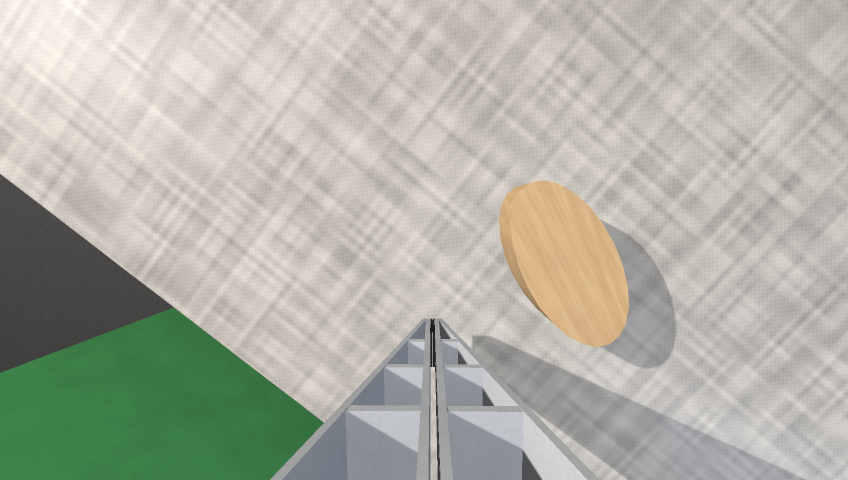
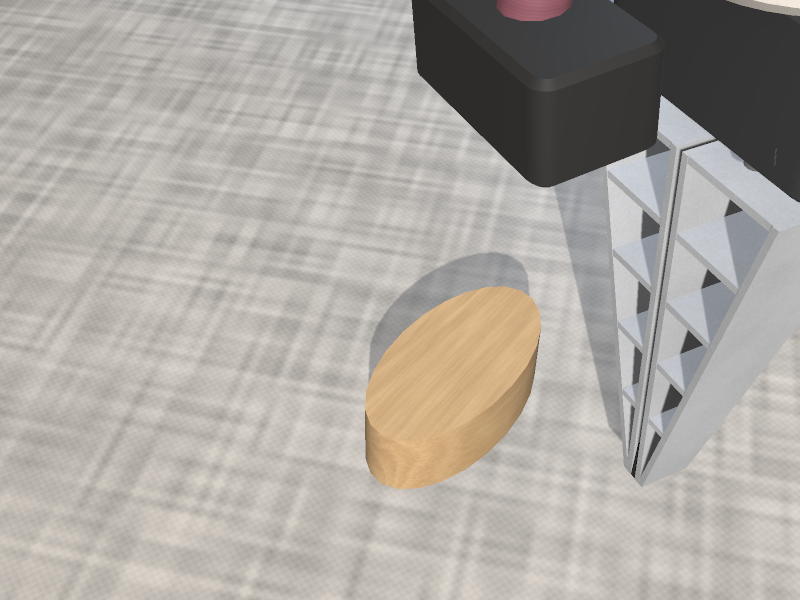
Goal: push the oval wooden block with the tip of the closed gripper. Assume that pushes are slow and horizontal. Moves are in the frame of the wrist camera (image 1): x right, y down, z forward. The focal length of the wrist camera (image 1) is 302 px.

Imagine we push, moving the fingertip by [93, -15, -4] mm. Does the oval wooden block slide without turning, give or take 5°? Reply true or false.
false

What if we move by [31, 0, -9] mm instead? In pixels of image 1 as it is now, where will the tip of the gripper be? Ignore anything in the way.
[502, 341]

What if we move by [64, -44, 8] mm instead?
[557, 244]

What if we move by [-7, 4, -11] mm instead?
[418, 352]
